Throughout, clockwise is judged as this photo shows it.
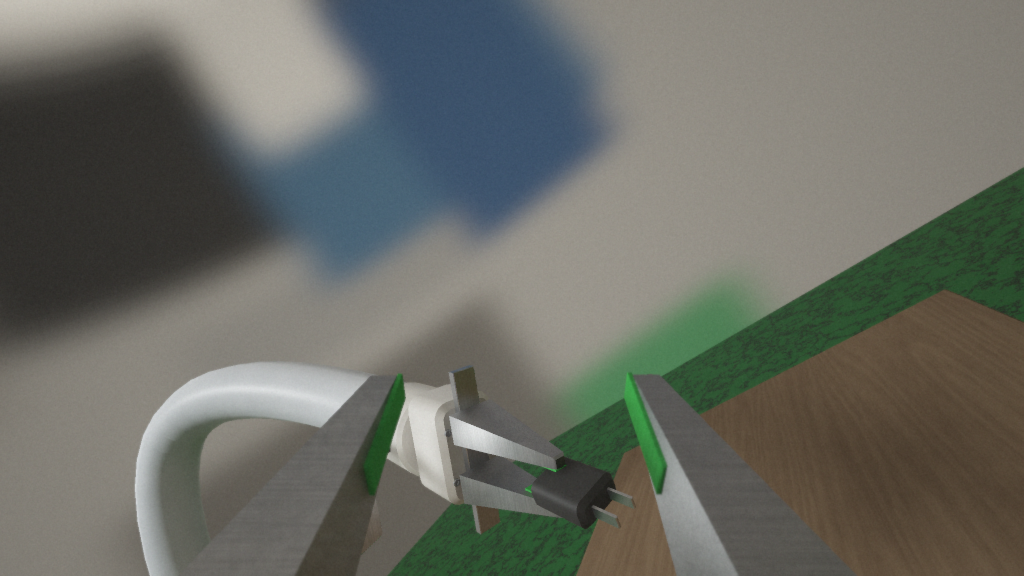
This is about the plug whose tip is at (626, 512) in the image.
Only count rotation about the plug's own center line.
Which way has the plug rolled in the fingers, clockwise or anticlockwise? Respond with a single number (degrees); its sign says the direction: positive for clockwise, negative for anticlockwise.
-16
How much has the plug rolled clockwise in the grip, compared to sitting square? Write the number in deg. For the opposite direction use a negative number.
-16
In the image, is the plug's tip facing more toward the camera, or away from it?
Toward
